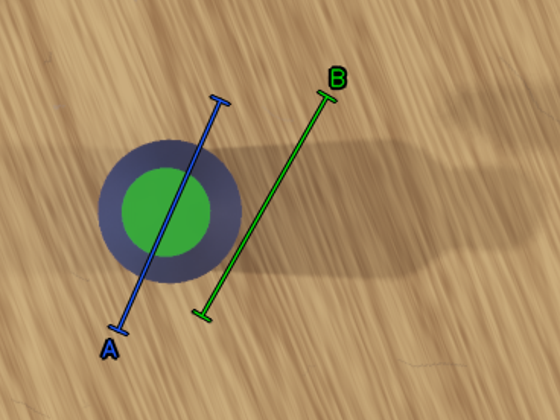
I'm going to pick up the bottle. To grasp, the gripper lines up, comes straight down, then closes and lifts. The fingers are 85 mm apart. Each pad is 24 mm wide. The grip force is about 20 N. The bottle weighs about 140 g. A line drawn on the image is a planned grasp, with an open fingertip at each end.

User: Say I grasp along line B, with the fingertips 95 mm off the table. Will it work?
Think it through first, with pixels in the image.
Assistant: Open fingertips: (201, 316) and (327, 96)
Way in: clear.
The fingers overlap it by 2 mm from their tips.
They only catch its edge, so the first finger pushes it aside.
Answer: No.
